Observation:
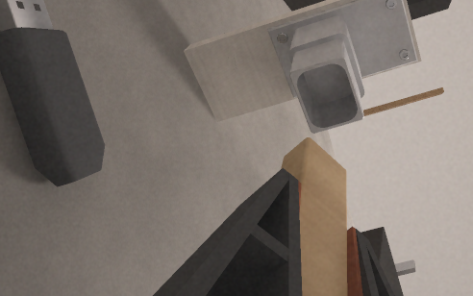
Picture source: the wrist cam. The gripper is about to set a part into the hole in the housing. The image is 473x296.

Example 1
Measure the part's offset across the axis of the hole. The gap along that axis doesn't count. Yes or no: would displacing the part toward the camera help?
Yes
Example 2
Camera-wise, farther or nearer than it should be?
Farther
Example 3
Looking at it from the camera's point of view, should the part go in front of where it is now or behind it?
front
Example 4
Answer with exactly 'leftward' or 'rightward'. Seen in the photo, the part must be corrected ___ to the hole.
rightward
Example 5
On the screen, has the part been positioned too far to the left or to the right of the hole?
It has been positioned too far to the left.
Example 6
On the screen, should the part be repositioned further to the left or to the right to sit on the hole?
It should be repositioned further to the right.
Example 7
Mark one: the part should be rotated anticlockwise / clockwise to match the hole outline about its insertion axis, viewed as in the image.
clockwise
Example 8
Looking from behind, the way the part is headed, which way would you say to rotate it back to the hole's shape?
Clockwise.
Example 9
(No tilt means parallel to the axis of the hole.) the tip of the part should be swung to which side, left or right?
left
